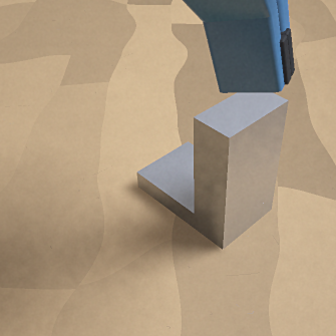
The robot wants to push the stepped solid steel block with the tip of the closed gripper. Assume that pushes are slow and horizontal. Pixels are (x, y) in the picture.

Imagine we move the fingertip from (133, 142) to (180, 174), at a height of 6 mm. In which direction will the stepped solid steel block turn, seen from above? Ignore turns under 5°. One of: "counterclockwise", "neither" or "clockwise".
neither

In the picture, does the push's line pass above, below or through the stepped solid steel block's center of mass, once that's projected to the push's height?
Through it

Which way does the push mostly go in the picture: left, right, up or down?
right
